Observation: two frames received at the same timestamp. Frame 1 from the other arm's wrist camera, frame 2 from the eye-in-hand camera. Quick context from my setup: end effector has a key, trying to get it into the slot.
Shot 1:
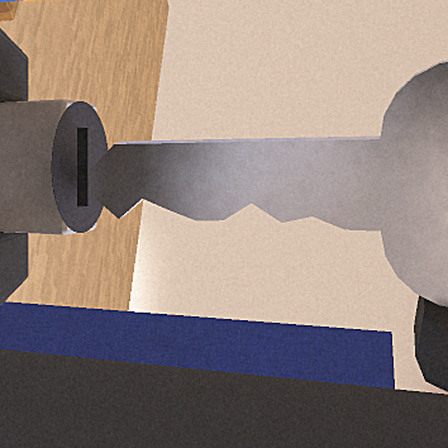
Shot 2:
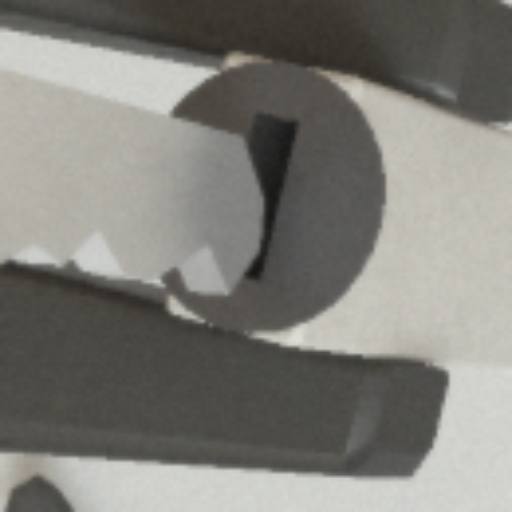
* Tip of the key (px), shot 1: (93, 181)
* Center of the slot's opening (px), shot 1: (82, 167)
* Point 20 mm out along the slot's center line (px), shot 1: (274, 167)
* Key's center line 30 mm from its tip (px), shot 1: (409, 183)
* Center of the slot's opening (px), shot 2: (258, 196)
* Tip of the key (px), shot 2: (242, 223)
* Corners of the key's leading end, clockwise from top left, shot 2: (224, 198), (264, 200), (260, 248), (220, 245)
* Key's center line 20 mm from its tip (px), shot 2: (41, 180)
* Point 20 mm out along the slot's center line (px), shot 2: (50, 148)
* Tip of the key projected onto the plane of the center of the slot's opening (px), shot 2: (254, 225)
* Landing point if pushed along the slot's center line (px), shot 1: (82, 181)
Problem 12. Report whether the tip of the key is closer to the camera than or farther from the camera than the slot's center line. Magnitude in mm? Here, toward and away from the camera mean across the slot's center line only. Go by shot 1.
Farther, 0.1 mm
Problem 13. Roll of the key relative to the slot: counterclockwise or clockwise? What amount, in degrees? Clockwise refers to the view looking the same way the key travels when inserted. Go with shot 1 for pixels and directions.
Counterclockwise, 10°
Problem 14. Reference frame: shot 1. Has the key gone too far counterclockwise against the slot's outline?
Yes
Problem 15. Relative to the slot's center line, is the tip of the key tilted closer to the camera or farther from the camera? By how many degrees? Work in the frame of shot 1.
Closer, 2°
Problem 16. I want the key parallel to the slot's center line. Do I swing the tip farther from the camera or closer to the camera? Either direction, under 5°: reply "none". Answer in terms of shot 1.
none
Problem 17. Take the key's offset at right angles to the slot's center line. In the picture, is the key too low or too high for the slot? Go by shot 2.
It's too low in the picture.
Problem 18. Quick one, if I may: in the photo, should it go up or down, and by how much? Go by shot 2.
Up, 1.5 mm
